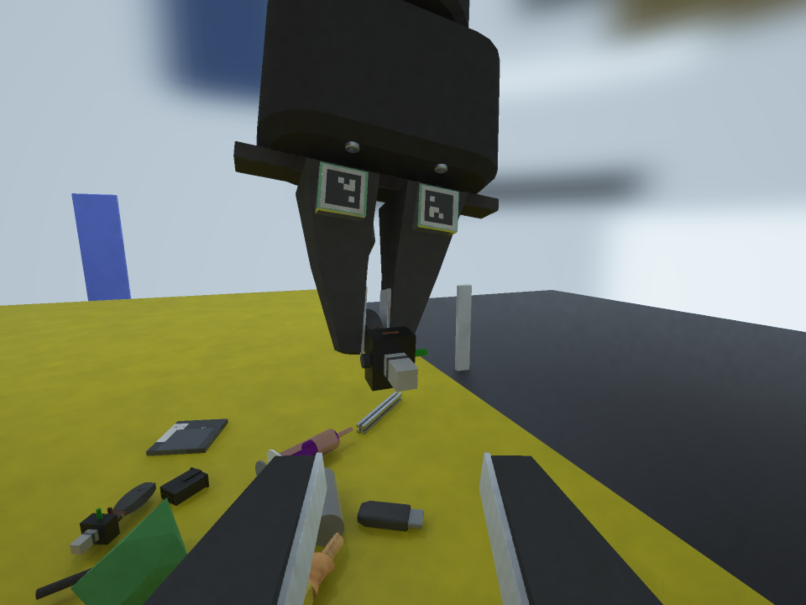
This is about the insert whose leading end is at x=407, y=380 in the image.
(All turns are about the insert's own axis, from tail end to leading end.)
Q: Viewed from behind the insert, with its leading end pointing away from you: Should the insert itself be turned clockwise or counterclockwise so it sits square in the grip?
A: counterclockwise
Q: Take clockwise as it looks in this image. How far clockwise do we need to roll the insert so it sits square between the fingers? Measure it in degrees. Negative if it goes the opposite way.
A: 8
